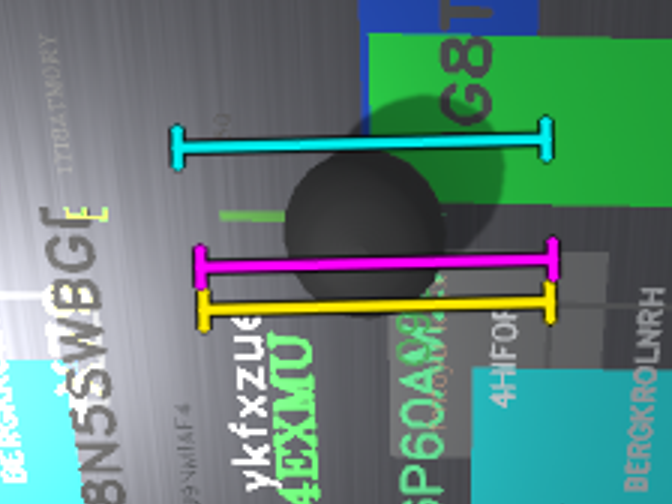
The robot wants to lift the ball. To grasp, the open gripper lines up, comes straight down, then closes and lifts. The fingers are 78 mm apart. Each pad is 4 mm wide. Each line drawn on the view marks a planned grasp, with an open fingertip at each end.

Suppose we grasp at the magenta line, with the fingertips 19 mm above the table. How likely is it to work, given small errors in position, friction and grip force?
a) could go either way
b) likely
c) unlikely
b
